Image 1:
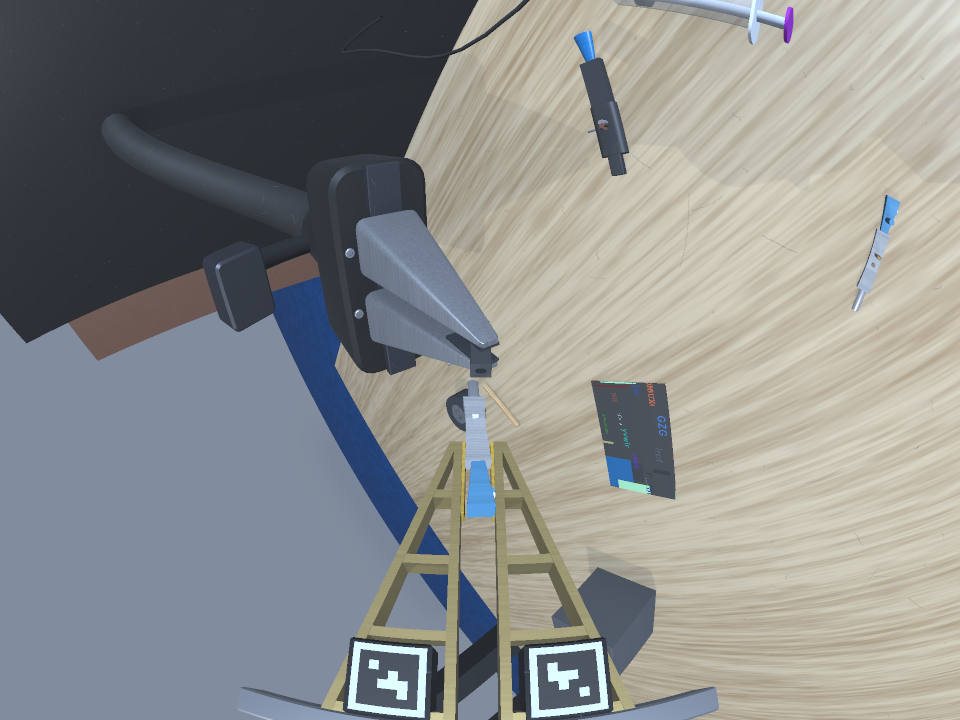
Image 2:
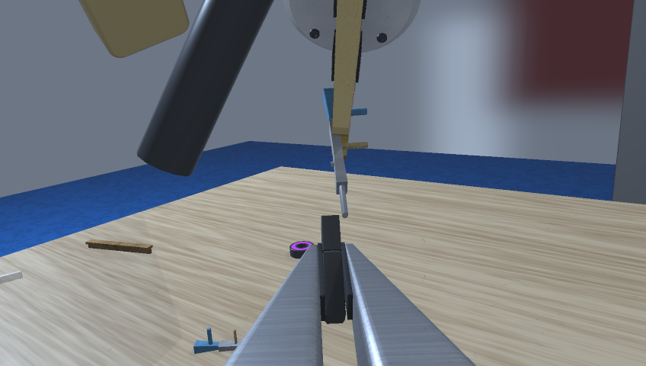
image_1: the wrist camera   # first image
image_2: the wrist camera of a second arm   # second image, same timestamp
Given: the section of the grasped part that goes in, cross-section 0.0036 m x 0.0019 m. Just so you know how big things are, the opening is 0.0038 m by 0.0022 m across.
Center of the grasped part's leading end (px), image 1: (472, 382)
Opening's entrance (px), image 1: (480, 370)
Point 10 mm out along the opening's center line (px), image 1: (481, 389)
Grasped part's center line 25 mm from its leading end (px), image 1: (476, 432)
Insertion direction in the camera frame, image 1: [0.00, -0.55, 0.83]
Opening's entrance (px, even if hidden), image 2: (329, 220)
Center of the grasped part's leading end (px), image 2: (345, 215)
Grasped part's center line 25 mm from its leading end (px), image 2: (337, 151)
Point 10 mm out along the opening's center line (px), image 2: (328, 192)
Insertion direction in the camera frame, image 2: [0.04, 0.83, -0.55]
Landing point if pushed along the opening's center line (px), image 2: (345, 216)
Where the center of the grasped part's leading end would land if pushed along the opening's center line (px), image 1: (472, 381)
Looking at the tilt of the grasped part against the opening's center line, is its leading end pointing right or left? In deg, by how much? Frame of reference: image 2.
2° right
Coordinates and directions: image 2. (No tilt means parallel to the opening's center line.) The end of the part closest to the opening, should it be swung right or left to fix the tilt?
It should be swung left.
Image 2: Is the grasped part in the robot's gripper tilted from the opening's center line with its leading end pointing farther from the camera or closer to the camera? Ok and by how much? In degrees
3° closer
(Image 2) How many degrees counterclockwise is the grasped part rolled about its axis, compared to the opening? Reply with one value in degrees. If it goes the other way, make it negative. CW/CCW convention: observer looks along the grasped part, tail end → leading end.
-1
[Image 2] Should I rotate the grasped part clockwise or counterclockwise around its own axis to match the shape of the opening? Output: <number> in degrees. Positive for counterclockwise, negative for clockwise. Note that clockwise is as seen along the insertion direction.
+1
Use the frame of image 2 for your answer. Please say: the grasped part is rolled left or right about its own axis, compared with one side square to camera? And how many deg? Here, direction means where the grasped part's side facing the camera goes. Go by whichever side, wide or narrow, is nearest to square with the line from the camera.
Can't tell exactly from this view: probably between 13° left and 27° right. A closer look or another angle would help.
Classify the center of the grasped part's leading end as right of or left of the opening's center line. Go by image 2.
Right
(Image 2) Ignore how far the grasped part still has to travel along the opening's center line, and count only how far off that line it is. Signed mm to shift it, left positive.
5 mm
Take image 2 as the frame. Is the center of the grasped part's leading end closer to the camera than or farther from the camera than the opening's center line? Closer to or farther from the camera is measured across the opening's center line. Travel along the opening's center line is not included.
Closer
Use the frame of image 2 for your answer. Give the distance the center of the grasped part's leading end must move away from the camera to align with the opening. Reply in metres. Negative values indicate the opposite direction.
+0.002
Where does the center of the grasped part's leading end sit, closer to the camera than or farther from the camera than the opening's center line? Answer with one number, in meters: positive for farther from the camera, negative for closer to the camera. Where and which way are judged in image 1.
+0.005
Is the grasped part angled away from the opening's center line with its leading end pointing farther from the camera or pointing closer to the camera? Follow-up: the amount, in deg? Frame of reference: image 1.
2° farther
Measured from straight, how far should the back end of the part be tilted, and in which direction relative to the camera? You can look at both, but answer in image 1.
2°, away from the camera
